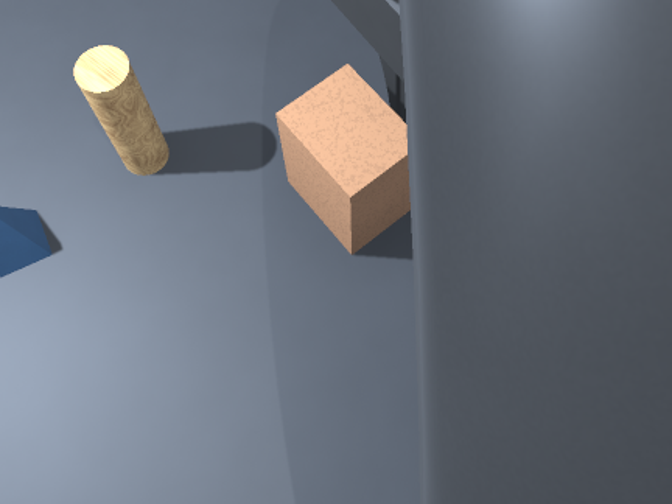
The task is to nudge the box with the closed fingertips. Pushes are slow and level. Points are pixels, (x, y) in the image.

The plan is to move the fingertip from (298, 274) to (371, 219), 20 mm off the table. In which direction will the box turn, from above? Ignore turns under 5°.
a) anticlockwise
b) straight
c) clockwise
a
